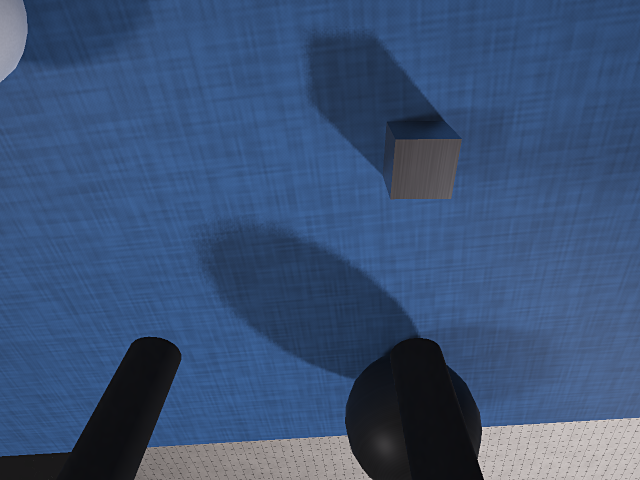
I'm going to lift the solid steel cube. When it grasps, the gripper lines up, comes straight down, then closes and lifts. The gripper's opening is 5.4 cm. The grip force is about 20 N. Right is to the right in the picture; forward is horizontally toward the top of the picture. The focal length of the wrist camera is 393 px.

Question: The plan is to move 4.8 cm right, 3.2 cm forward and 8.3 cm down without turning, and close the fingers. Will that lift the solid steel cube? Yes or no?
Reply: Yes
